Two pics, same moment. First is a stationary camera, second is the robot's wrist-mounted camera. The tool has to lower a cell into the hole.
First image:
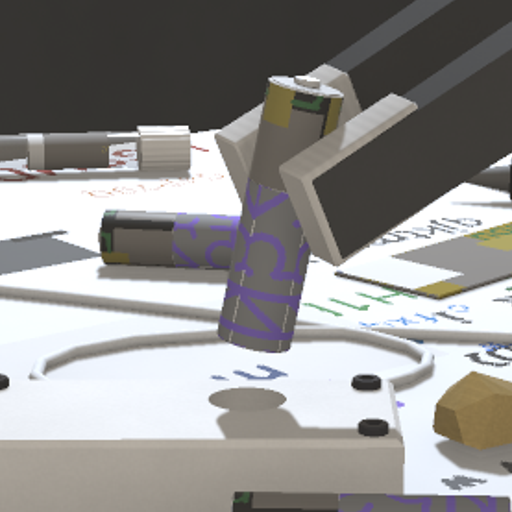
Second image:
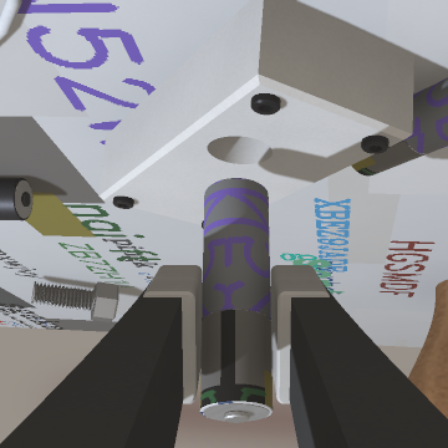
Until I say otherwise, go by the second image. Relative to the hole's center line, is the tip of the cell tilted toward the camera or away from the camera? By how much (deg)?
Away, 11.2 deg

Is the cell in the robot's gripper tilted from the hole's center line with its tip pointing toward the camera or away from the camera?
Away

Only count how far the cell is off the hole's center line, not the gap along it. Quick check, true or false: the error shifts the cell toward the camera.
True

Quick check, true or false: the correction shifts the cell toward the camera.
False

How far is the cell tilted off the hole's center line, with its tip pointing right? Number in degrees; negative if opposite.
-3.8

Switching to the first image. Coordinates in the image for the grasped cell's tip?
x=253, y=342

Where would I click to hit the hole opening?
x=247, y=399

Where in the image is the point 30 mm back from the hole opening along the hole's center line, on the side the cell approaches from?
x=246, y=247

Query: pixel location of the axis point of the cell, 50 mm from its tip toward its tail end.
x=306, y=85

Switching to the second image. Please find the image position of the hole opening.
x=239, y=150

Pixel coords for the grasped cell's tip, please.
x=236, y=194

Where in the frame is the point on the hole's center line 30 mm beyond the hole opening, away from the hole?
x=229, y=277

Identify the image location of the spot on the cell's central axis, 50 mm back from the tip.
x=236, y=413

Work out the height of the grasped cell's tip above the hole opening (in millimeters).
11.2 mm

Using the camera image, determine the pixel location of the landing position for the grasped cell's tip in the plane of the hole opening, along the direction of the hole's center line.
x=240, y=148

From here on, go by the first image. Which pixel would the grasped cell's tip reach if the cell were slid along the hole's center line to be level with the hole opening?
x=253, y=398

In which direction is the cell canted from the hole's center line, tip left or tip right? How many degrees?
Left, 11.6 deg
